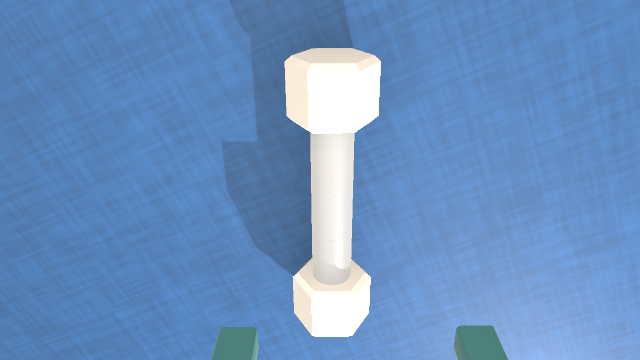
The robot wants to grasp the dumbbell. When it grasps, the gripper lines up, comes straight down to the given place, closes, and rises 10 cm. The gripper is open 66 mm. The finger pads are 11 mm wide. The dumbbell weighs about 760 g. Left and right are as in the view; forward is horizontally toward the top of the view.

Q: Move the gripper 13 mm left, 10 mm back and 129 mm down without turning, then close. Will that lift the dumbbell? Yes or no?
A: Yes

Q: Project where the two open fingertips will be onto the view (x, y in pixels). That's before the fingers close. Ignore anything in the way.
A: [263, 189] and [376, 188]

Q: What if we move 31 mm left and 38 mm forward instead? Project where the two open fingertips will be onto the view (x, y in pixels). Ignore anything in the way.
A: [147, 244] and [365, 242]

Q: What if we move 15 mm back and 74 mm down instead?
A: [277, 250] and [414, 249]

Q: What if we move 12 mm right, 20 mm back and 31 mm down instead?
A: [299, 320] and [460, 319]

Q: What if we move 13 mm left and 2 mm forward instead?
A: [217, 334] and [415, 333]
